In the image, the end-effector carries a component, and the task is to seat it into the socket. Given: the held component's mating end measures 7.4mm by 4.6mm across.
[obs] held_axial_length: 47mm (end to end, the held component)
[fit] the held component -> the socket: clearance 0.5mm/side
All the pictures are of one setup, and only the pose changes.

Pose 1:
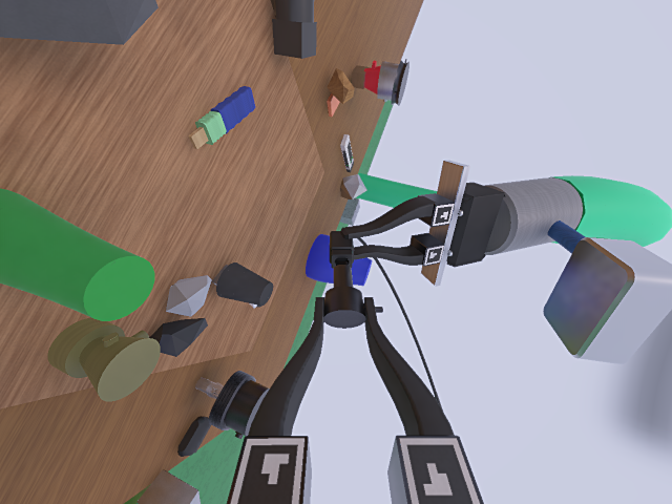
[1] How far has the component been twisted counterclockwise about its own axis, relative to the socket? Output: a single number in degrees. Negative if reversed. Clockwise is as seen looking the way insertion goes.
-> 0
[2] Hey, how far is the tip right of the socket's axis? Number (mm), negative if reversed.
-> 0.1
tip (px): (342,264)

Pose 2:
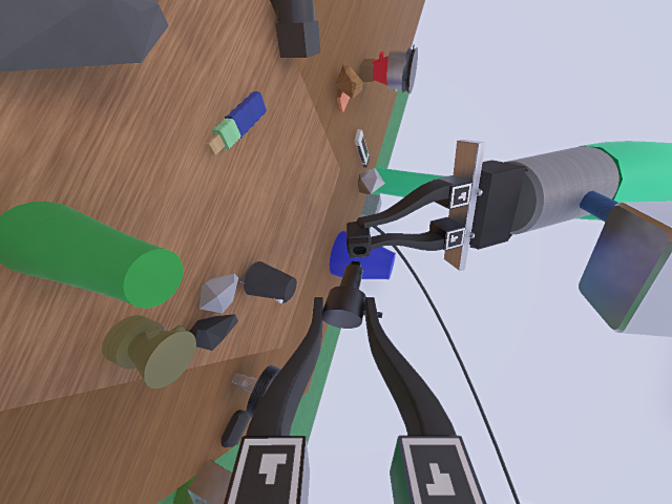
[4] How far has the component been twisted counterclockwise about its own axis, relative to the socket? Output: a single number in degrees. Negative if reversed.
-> -7
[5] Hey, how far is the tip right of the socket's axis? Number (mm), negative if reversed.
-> -2.8
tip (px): (355,264)
